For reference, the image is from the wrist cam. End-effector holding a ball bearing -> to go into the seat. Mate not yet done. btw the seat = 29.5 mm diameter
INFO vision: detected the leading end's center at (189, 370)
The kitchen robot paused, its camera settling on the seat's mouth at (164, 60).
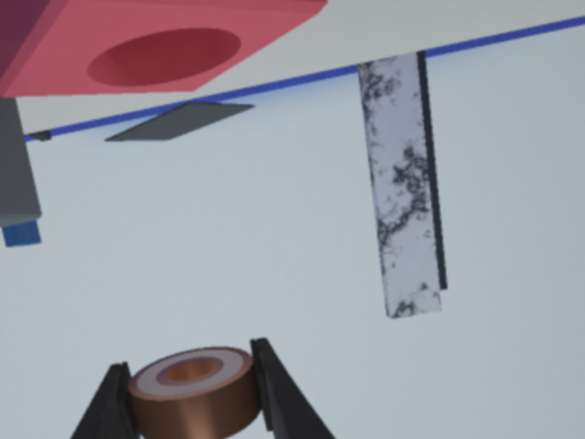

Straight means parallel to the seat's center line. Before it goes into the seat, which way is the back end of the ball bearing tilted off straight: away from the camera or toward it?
The back end is tilted 7° away from the camera.
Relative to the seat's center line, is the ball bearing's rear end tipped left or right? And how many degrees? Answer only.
Right, 2 degrees
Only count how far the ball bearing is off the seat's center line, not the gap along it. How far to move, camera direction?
8.2 mm toward the camera.
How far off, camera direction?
8.2 mm too far from the camera.
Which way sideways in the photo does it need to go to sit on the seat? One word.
right
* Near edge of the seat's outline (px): (161, 31)
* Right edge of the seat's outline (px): (240, 46)
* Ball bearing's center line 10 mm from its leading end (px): (199, 410)
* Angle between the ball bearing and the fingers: 78 degrees
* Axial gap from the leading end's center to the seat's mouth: 62.2 mm
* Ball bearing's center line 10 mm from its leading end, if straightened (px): (197, 412)
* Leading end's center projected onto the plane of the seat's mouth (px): (134, 79)
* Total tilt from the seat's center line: 8 degrees
